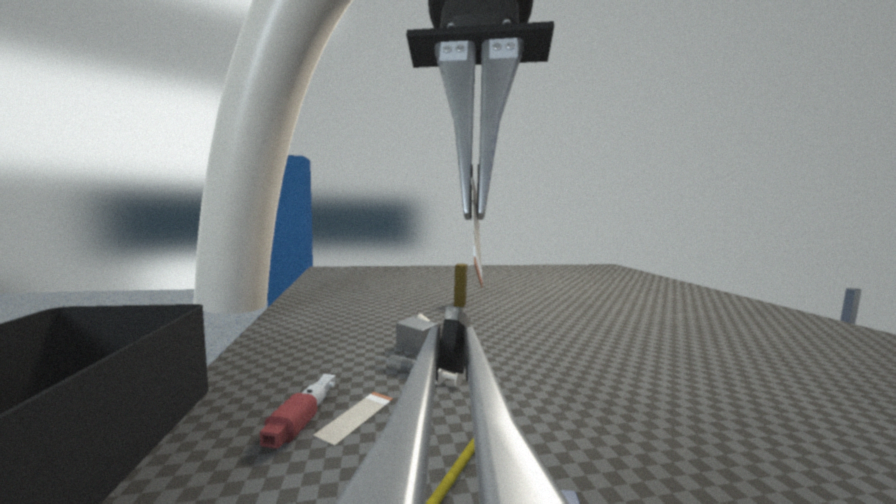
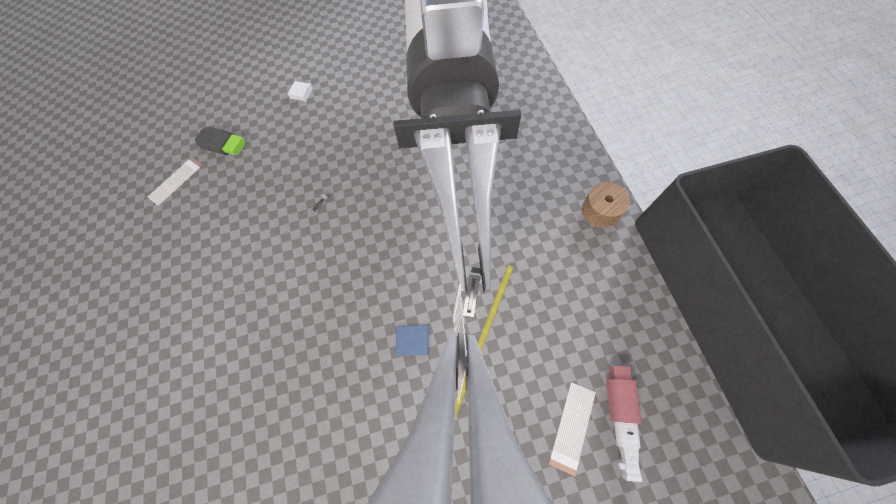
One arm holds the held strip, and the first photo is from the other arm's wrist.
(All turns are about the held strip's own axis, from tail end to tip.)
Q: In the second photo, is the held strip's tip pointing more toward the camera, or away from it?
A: Away
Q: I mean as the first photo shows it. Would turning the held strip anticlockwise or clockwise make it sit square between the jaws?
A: Clockwise
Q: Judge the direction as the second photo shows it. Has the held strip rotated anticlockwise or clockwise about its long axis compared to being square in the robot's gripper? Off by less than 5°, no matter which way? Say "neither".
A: Clockwise
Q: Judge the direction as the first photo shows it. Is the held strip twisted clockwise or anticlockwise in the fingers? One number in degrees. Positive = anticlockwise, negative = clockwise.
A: 9
